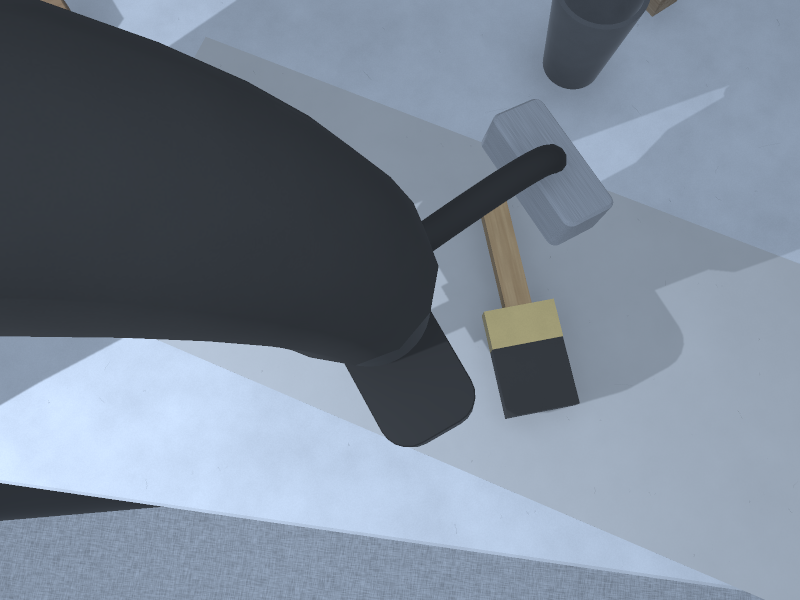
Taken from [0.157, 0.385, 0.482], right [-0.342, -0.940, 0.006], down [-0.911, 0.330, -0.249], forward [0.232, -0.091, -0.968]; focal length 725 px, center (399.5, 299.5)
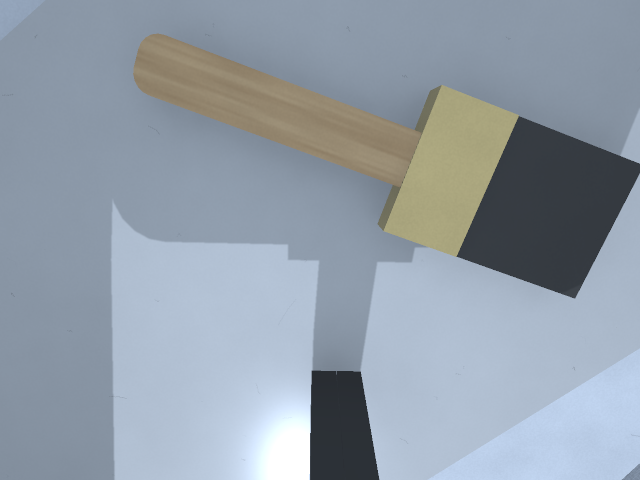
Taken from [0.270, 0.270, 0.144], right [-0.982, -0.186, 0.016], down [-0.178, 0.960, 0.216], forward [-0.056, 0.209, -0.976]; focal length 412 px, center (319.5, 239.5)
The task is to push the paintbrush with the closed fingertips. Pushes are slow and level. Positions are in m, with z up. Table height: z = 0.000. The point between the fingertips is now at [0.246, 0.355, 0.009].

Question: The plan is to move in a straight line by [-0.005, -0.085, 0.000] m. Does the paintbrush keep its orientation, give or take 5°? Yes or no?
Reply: No

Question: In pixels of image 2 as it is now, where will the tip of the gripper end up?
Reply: [401, 163]

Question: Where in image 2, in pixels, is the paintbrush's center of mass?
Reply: [424, 166]

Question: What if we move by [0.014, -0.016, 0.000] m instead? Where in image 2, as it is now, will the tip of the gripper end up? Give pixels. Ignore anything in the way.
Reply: [304, 349]

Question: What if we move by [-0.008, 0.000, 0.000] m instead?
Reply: [357, 397]

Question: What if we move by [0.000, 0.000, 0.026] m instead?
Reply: [339, 442]

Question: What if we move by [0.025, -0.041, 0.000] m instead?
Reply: [285, 277]
